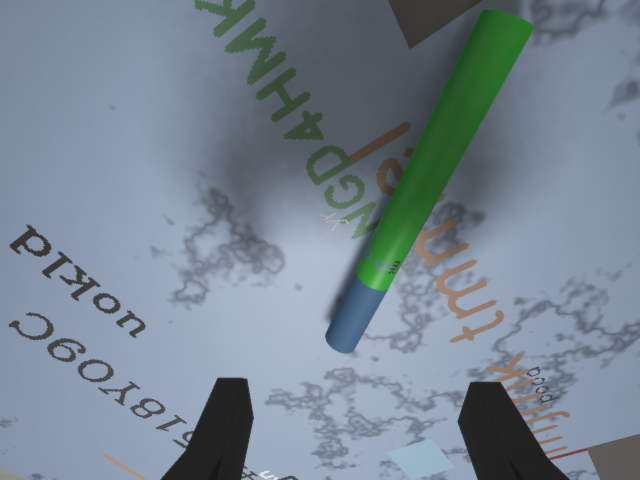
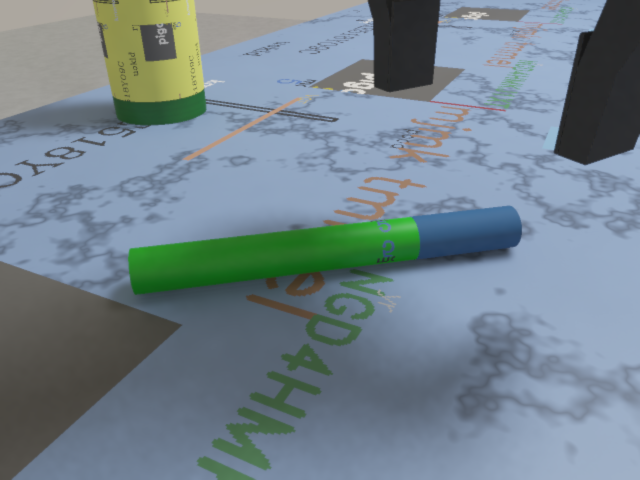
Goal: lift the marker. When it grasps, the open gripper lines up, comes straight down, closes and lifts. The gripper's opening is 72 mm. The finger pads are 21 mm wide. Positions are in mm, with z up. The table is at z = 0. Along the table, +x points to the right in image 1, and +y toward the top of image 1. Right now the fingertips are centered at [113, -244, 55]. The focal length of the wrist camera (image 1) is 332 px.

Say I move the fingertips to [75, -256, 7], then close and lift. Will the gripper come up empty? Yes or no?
Yes

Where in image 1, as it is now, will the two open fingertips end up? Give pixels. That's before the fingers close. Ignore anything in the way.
[195, 323] and [342, 325]

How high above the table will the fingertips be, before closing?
7 mm
